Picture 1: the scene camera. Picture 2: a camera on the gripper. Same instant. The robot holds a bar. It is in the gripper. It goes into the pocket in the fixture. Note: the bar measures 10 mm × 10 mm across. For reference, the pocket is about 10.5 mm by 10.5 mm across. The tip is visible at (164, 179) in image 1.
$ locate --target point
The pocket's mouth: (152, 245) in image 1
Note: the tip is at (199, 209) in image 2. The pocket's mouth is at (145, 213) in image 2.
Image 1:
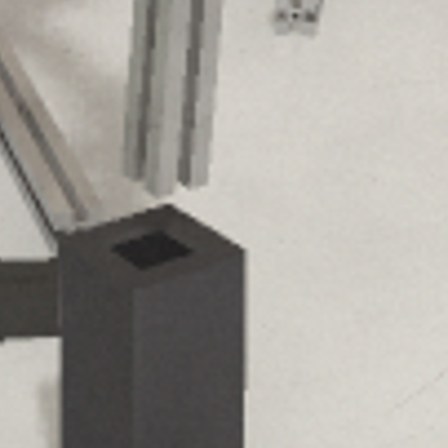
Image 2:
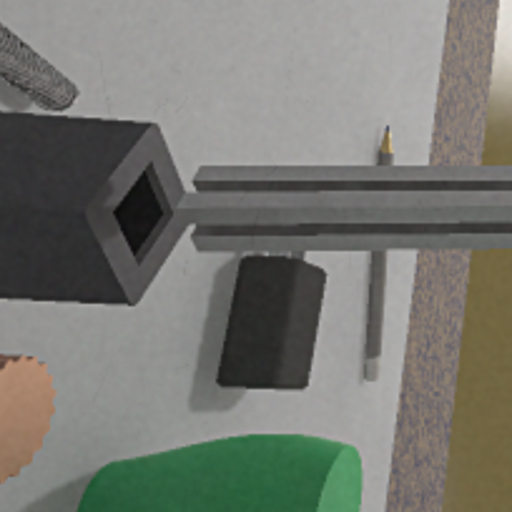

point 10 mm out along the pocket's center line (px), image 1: (152, 186)
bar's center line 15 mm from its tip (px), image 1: (171, 91)
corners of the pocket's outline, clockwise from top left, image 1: (106, 242), (160, 225), (198, 248), (143, 266)
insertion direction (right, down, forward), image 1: [-0.01, 0.98, 0.19]
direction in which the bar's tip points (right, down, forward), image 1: [-0.09, 0.97, 0.22]
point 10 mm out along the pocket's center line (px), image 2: (209, 217)
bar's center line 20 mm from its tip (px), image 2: (329, 208)
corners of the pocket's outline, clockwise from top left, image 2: (150, 168), (169, 214), (139, 258), (117, 212)
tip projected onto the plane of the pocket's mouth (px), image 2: (133, 204)
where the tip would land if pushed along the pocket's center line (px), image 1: (164, 236)
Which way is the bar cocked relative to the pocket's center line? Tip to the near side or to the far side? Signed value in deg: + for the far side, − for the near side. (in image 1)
2
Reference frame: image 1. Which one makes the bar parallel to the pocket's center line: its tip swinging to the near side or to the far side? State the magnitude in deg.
2° to the near side
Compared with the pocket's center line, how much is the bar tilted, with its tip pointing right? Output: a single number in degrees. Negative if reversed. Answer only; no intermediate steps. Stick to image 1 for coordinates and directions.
-4
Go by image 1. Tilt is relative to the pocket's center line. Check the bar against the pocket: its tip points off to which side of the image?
Left
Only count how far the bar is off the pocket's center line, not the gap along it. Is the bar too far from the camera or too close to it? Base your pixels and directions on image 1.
Too far from the camera, by 3.1 mm.
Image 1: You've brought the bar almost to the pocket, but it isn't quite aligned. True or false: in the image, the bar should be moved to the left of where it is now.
True
